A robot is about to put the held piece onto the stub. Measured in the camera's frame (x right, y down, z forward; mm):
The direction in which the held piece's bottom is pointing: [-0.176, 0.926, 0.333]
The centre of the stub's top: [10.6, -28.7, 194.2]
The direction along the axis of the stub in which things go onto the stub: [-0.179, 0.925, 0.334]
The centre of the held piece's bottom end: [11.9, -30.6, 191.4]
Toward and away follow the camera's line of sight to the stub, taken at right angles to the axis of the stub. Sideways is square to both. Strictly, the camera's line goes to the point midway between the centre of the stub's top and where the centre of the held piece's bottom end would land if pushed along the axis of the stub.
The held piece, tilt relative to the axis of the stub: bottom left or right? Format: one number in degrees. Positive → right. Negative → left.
0.2
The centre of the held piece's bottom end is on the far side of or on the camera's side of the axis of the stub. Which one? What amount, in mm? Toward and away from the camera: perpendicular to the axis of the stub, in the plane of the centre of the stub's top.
Camera's side, 1.8 mm
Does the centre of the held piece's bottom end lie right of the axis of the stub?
Yes
